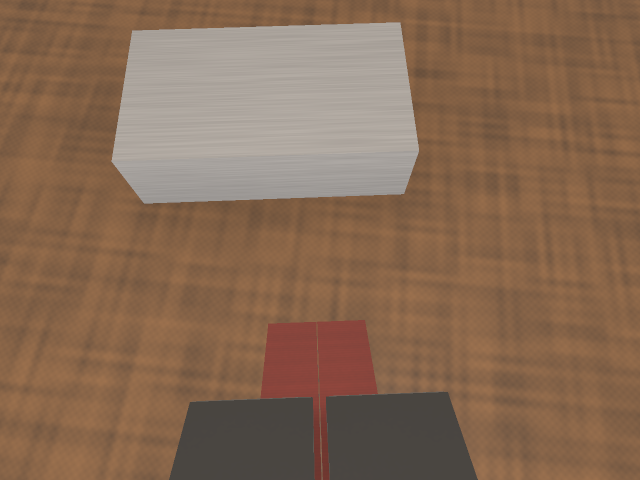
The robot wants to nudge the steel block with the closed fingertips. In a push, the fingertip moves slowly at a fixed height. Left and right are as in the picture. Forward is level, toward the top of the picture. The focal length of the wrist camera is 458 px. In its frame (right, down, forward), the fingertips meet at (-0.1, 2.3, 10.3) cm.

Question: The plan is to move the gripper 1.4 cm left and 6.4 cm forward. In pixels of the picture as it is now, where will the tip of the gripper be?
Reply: (268, 111)

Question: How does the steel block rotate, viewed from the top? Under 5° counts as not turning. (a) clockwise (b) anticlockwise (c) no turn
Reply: c
